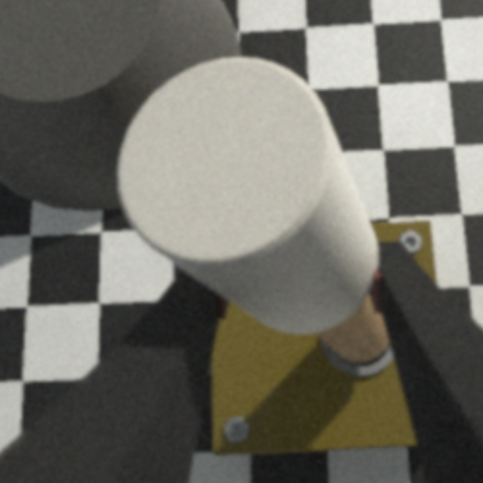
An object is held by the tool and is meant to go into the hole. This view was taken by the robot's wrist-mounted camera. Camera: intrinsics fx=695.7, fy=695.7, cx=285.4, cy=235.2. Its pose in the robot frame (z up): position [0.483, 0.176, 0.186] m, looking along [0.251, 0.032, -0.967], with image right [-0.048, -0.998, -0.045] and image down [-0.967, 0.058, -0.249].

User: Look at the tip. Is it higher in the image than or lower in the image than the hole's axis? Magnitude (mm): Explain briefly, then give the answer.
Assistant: Tip at (359, 329), hole at (359, 335)
Gap along the axis ≈ 7.8 mm
Pushed straight in, it lands at (357, 333)
Its miss has a component of 1.8 px up in the image
Scale that way ≈ 4.49 px/mm
Offset = 1.8 / 4.49 = 0.4 mm
Answer: 0.4 mm higher
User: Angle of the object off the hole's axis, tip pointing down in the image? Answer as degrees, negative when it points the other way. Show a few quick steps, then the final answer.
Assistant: Tip at (359, 329)
50 mm back along its center line: (312, 271)
If it were straight, that would be at (379, 288)
The difference has a component of 19.2 px up in the image
At about 6.79 px/mm, that's 19.2 / 6.79 = 2.8 mm
Its tail end leans asin(2.8 / 50) = 3° that way, so its tip points down in the image
Answer: 3
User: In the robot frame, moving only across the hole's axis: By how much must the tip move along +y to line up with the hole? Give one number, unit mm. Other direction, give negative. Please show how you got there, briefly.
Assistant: Move right ≈ 0.5 mm, along [-0.05, -1.00, 0.00]
Move down in the image ≈ 0.4 mm, along [-1.00, 0.05, 0.00]
y: 0.5 × -1.0 + 0.4 × 0.05 = -0.5 mm
Answer: -0.5
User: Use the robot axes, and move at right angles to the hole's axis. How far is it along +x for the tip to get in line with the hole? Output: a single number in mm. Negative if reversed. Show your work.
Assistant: Move right ≈ 0.5 mm, along [-0.05, -1.00, 0.00]
Move down in the image ≈ 0.4 mm, along [-1.00, 0.05, 0.00]
x: 0.5 × -0.05 + 0.4 × -1.0 = -0.4 mm
Answer: -0.4
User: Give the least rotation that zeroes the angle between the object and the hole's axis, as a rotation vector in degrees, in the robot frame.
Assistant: [11, -4, 0]
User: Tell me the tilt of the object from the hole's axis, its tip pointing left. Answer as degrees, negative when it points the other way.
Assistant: -11
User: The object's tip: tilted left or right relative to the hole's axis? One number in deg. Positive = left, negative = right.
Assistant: -11
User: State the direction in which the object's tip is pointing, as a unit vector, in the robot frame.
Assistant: [-0.07, -0.19, -0.98]
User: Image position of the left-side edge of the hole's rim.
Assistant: (328, 335)
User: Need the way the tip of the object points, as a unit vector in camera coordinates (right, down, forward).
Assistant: [0.24, 0.30, 0.93]
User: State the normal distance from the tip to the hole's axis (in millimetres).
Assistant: 0.6
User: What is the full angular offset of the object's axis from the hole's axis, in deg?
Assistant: 12
